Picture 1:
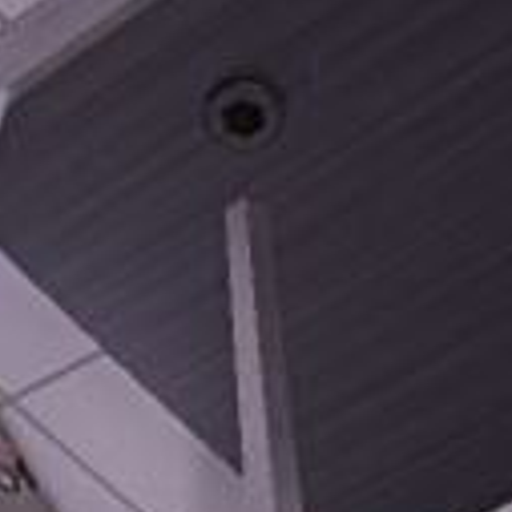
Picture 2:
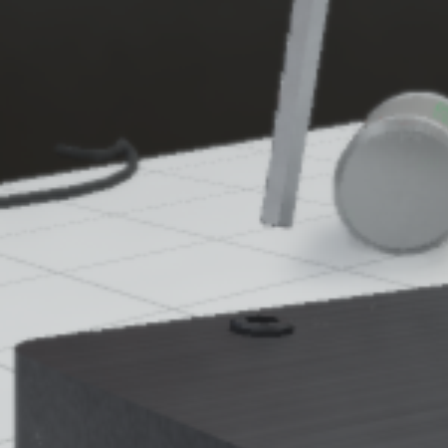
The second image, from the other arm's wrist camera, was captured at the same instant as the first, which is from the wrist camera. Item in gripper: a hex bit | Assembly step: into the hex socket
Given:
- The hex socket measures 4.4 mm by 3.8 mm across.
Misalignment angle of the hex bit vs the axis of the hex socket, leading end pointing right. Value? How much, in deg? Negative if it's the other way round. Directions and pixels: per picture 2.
-6.6

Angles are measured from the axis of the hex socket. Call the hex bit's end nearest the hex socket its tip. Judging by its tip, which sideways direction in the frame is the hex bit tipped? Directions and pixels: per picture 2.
Left

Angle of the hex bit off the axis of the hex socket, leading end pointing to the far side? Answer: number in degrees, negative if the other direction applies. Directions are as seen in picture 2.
-4.8

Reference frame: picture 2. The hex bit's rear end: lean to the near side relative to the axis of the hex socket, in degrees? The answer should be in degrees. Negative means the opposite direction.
-4.8

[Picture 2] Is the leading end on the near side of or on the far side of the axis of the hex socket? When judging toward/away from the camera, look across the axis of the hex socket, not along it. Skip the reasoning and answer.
near side

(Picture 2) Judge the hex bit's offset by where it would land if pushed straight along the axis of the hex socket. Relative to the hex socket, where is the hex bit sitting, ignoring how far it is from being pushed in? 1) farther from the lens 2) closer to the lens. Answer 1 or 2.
2

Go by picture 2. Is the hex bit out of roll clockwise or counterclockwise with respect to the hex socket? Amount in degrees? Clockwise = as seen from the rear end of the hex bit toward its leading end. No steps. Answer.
3.5° clockwise
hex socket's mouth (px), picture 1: [243, 118]
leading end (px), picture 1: [246, 216]
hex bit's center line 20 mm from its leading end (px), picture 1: [259, 350]
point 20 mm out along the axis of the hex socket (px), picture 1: [225, 247]
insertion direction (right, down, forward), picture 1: [0.01, -0.43, 0.90]
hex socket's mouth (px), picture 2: [261, 319]
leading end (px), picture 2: [275, 225]
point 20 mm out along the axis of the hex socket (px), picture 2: [268, 147]
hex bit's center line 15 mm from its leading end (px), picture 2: [296, 91]
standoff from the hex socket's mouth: 11.5 mm
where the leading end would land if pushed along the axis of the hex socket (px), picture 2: [271, 325]
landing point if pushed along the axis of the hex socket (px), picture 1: [255, 145]

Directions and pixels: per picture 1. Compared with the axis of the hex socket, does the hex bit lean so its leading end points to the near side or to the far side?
far side

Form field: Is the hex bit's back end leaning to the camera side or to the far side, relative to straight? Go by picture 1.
The back end leans 5.5° to the camera side.

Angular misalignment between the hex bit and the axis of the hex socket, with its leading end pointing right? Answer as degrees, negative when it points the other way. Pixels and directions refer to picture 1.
-6.0

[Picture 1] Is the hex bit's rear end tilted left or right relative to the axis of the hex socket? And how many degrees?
6.0° right

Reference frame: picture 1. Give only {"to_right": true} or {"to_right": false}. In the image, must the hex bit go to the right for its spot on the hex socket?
{"to_right": false}

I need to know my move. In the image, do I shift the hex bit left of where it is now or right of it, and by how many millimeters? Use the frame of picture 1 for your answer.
Left of it, 1.5 mm
